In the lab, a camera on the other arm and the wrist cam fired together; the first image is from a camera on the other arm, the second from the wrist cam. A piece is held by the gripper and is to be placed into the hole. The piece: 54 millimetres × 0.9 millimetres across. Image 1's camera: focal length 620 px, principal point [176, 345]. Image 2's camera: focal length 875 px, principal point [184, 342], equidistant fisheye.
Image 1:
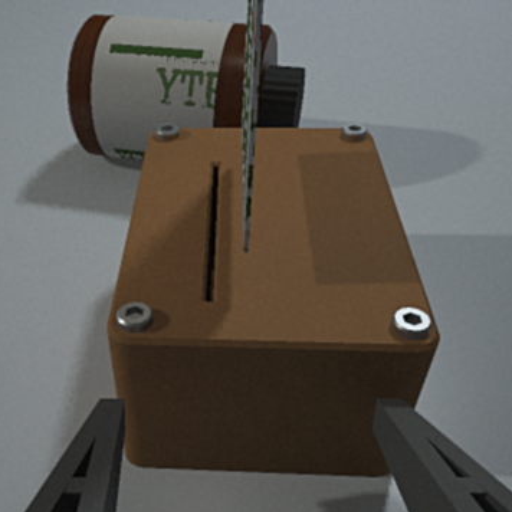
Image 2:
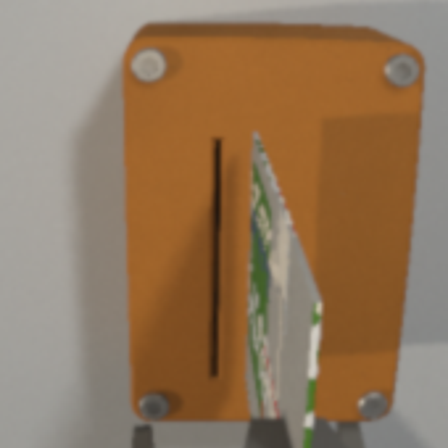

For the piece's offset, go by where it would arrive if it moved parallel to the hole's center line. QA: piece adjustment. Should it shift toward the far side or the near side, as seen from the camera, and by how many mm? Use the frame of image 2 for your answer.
Far side, 3 mm

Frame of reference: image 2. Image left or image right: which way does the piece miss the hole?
Image right
